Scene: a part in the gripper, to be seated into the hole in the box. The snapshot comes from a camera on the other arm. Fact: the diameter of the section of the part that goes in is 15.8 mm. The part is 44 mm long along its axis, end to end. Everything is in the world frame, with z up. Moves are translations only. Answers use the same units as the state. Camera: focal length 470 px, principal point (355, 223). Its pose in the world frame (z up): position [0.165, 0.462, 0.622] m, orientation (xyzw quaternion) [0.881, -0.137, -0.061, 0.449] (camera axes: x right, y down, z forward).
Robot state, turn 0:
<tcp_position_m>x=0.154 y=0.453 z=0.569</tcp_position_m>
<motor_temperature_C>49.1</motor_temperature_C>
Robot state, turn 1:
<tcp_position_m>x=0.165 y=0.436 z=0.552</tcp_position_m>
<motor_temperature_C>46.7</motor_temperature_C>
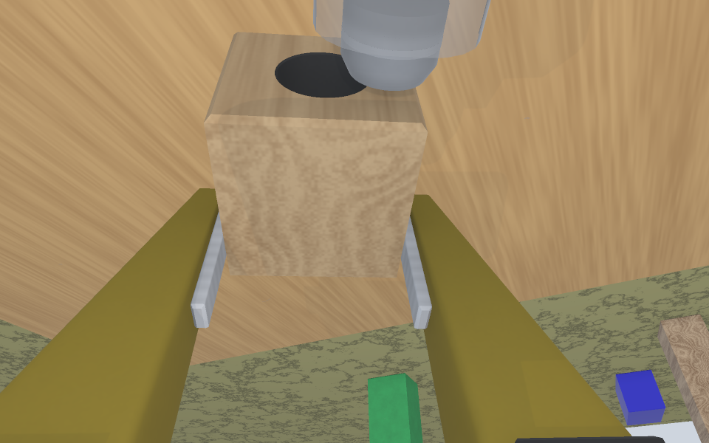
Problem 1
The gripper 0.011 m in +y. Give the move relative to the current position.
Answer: x=0.000 y=0.011 z=0.000
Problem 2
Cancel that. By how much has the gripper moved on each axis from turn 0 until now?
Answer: x=0.011 y=-0.017 z=-0.017
